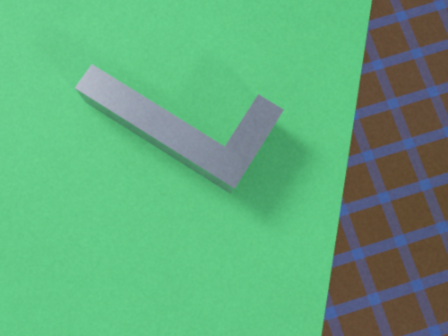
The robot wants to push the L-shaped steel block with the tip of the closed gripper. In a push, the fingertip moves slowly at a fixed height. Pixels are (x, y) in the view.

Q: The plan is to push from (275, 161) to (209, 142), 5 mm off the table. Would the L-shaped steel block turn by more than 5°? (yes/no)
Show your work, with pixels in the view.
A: In the view, it goes mostly left.
The center of mass is at (185, 131).
The push's line passes through the center of mass.
Pushing left, through the center of mass, slides it with almost no turn.
Answer: no
